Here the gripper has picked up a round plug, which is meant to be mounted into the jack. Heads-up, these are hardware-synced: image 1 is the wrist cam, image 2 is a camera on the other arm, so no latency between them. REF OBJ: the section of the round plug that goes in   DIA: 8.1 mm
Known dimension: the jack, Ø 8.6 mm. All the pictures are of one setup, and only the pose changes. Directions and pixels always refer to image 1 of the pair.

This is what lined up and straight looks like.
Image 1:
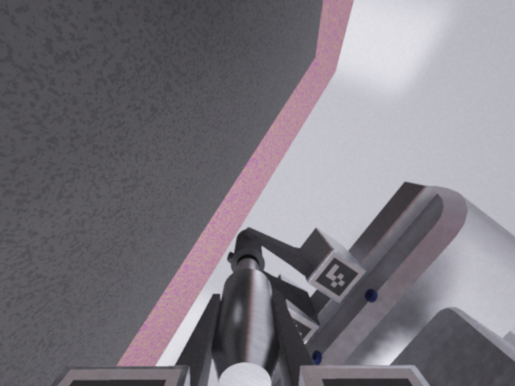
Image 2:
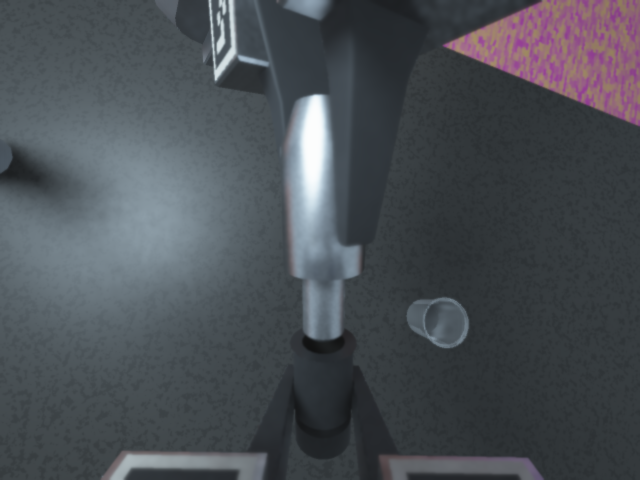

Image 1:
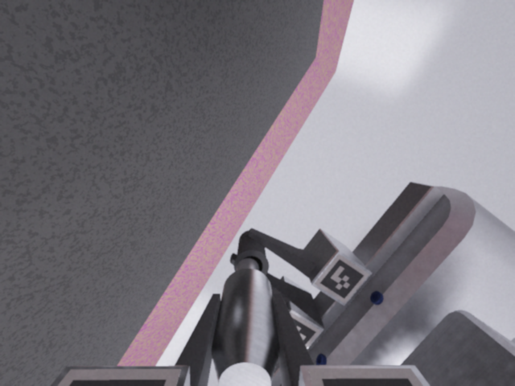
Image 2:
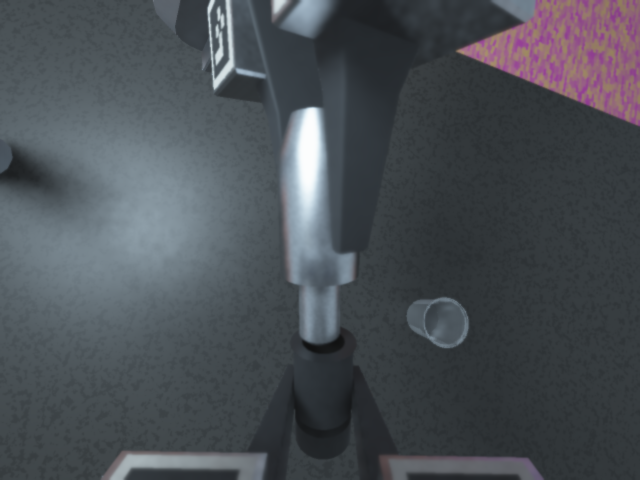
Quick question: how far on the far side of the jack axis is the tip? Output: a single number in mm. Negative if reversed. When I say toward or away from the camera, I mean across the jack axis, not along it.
0.1

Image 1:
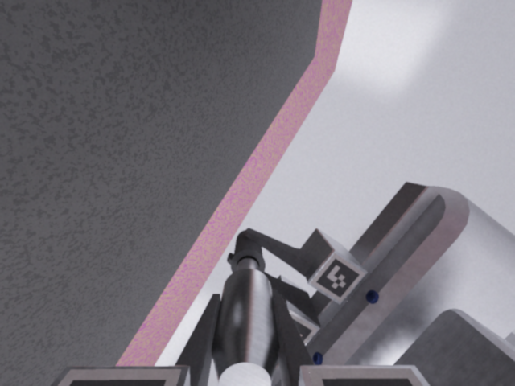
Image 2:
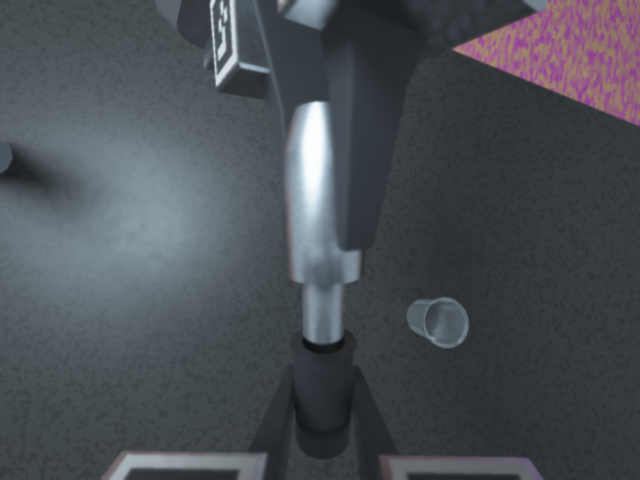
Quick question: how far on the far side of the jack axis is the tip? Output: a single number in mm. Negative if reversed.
0.0

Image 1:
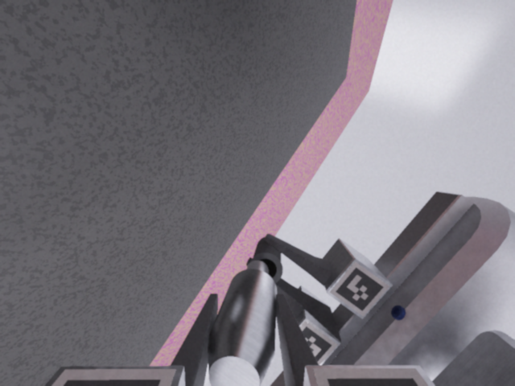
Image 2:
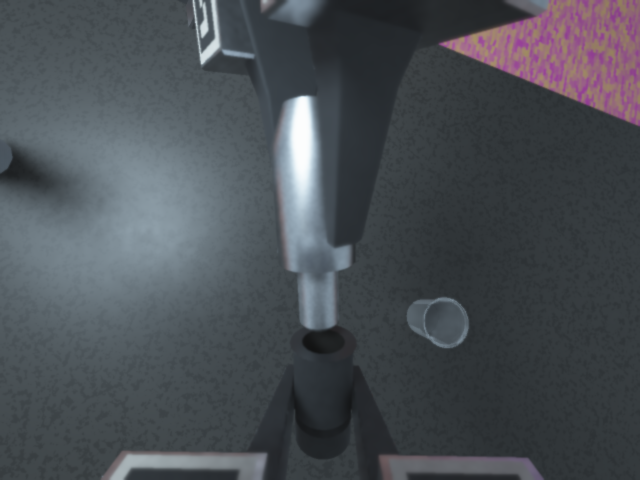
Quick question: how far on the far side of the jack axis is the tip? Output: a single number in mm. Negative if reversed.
-0.4
